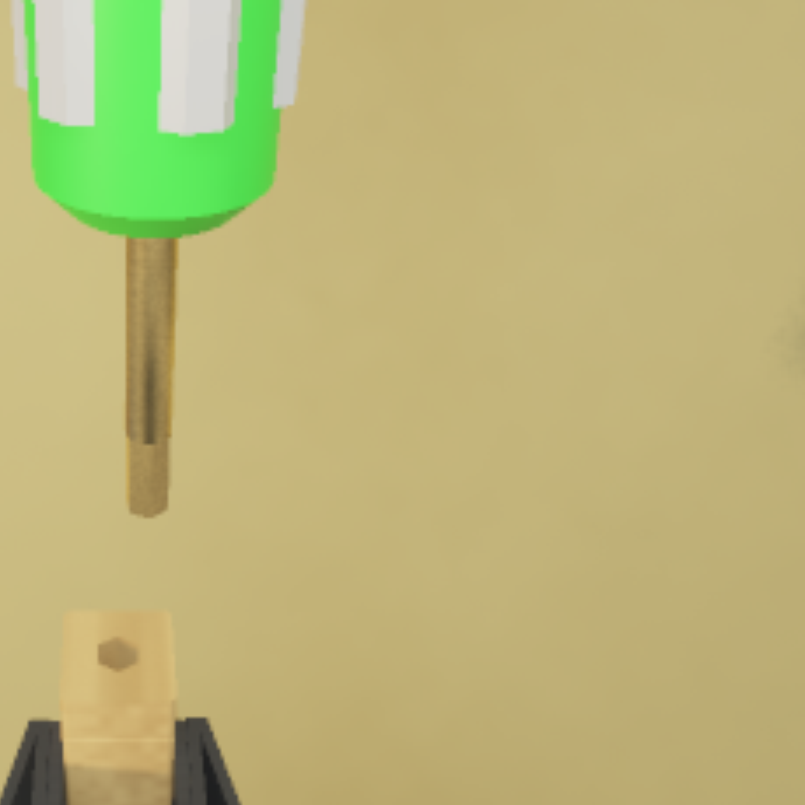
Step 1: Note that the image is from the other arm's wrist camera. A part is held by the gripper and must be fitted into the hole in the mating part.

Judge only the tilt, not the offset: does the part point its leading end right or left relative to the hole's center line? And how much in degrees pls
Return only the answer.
0°

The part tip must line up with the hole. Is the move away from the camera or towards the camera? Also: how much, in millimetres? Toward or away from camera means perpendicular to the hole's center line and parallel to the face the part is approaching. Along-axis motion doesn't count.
2 mm towards

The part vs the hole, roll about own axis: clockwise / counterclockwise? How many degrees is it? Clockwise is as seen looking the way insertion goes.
8° counterclockwise
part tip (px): (147, 506)
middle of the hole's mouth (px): (117, 653)
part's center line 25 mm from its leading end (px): (150, 299)
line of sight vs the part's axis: 50°
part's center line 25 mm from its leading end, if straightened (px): (150, 300)
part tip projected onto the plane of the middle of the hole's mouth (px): (145, 638)
